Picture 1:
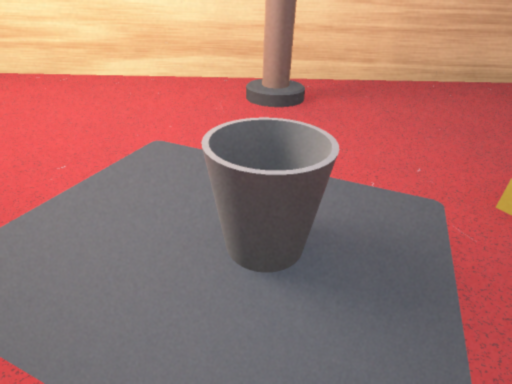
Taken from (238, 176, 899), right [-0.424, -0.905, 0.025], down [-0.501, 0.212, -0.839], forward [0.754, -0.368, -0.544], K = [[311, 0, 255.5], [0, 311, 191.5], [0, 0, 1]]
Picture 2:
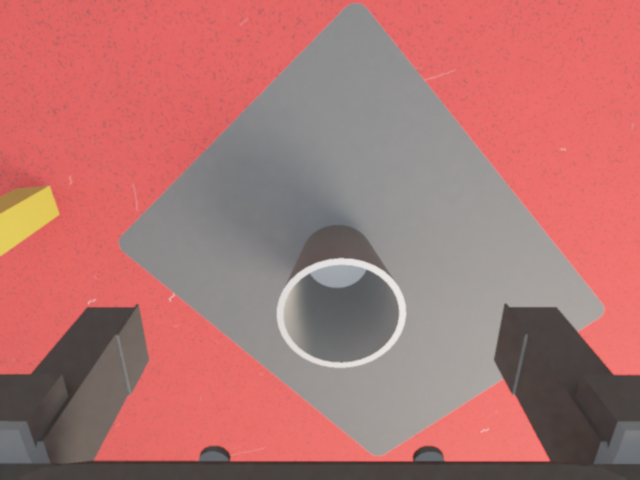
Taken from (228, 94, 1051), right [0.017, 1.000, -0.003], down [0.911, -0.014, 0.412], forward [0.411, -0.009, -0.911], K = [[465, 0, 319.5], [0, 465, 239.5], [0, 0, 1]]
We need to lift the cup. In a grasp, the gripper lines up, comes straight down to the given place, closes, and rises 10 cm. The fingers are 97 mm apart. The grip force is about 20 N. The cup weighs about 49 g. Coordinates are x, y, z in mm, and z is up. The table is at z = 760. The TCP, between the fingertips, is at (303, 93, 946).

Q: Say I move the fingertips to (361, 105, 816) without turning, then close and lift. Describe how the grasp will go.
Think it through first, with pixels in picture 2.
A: Open fingertips: (259, 282) and (426, 281)
Their height above the table: 56 mm
Way in: clear.
The fingers overlap it by 16 mm from their tips.
Width at the pads: 69 mm
Once gripped, the pads press on it about 15° from head-on.
Weight: about 49 g
Center of mass: (338, 281), 13 mm horizontally from the middle of where it's gripped
The pads can hold that.
Answer: It's held firmly, and lifts cleanly.

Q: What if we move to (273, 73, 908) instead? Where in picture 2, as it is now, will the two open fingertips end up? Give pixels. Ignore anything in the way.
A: (107, 186) and (408, 186)

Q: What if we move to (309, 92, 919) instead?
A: (173, 300) and (465, 299)
